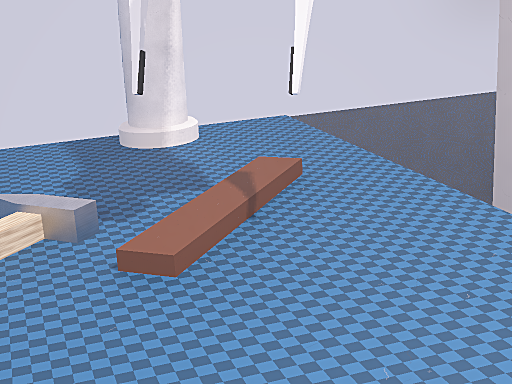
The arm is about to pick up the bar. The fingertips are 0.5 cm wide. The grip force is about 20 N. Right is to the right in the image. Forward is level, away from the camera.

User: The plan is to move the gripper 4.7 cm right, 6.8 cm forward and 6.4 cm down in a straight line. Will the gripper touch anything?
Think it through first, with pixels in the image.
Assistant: Path of the gripper's tip: [213, 94] to [282, 157]
Height above the table: 10.0 cm to 3.6 cm
Nothing is in the way.
Answer: No.
